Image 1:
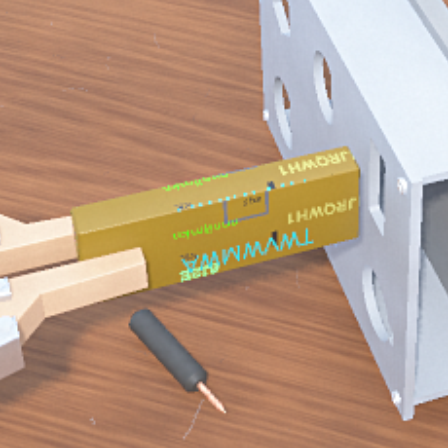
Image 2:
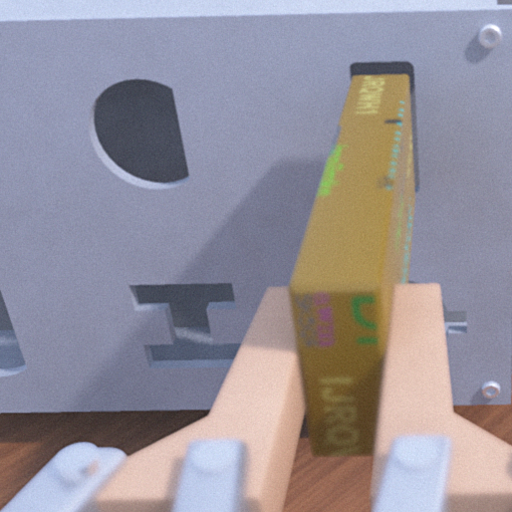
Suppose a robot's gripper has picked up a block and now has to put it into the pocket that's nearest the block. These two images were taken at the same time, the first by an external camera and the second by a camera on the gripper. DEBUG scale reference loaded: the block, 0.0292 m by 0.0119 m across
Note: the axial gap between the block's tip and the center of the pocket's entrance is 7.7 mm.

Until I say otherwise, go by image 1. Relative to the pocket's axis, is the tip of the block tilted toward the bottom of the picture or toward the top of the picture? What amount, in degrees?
0 deg
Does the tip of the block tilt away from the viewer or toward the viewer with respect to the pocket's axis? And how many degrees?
0 deg
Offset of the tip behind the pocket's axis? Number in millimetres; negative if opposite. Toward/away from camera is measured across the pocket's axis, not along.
-1.1
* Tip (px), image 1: [354, 191]
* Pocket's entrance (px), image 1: [376, 187]
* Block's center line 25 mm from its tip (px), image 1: [277, 210]
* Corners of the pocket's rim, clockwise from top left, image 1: [369, 135], [385, 163], [383, 238], [369, 209]
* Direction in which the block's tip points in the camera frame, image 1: [0.93, -0.18, 0.33]
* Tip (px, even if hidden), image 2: [385, 139]
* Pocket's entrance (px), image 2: [385, 130]
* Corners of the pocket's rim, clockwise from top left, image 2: [347, 62], [413, 60], [420, 194], [359, 195]
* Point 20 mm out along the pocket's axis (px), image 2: [378, 167]
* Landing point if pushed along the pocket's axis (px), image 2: [387, 126]
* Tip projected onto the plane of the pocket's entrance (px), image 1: [377, 186]
